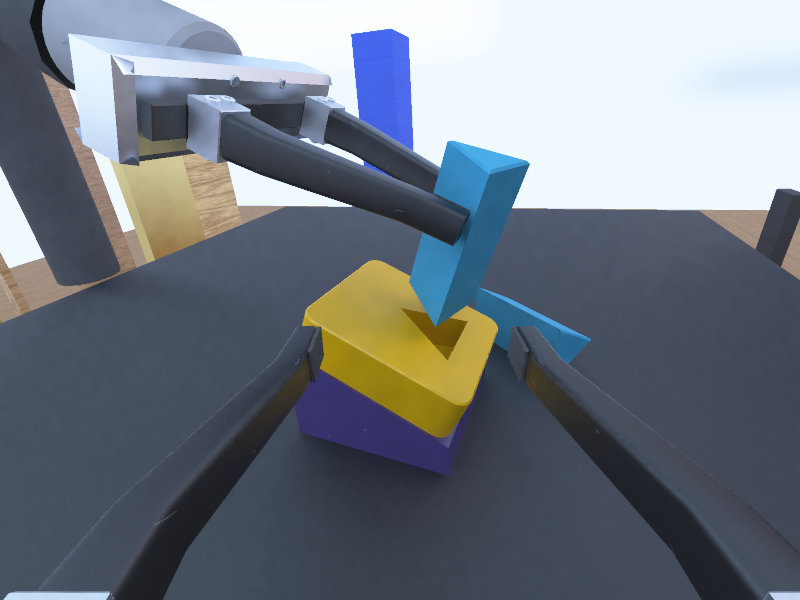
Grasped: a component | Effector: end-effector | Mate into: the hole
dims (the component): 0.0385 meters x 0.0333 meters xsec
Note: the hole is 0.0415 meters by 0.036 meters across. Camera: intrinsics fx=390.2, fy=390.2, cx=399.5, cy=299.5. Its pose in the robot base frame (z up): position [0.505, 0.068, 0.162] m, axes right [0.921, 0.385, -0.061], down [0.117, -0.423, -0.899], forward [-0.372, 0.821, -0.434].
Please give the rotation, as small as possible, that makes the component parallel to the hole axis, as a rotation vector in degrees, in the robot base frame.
[-4, 5, 2]
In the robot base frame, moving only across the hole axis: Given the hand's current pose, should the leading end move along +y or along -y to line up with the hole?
-y
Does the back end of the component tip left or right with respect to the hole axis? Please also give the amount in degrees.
Left, 5°
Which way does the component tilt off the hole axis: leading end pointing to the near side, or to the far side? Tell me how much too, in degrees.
Far side, 3°
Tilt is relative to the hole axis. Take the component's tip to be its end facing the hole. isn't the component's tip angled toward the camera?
no
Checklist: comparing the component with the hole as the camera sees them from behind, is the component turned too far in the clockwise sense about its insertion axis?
Yes
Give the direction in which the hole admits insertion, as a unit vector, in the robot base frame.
[-0.40, 0.00, -0.92]
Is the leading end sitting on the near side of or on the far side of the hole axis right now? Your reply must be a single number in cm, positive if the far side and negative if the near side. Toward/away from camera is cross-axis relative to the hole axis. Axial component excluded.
0.68
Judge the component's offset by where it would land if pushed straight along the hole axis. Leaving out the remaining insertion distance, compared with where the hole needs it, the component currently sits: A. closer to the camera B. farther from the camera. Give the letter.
B
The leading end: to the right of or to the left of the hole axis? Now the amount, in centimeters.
Left, 0.58 cm
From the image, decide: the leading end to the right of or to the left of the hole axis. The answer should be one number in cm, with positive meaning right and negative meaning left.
-0.58
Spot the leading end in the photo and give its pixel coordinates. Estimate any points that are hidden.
x=439, y=303
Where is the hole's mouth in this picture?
x=438, y=328
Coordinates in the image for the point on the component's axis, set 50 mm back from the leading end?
x=467, y=221
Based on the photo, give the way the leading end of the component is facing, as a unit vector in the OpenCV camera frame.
[-0.21, 0.78, 0.58]
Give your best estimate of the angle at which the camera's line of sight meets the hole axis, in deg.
55°
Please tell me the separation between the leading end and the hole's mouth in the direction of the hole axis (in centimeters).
1.02 cm
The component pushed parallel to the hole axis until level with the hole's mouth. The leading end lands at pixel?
x=432, y=317
